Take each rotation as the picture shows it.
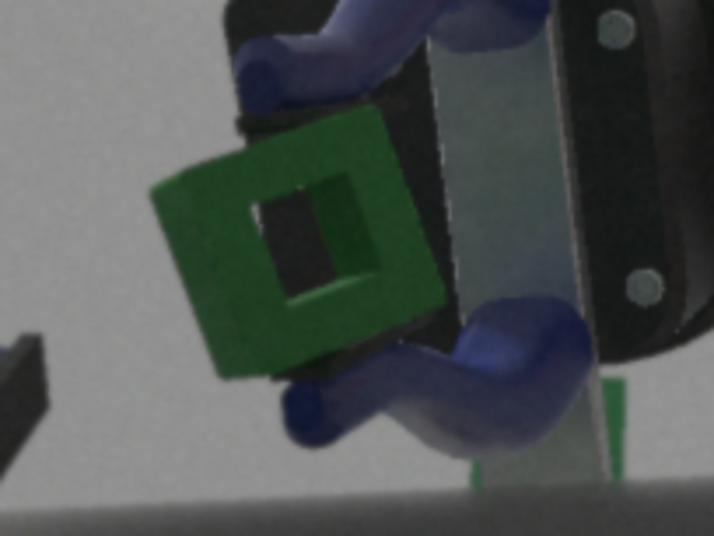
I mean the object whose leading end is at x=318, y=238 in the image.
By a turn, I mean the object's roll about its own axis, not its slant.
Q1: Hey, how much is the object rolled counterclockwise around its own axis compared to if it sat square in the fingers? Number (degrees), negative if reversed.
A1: 11.1
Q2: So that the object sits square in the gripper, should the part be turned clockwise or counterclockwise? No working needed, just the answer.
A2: Clockwise
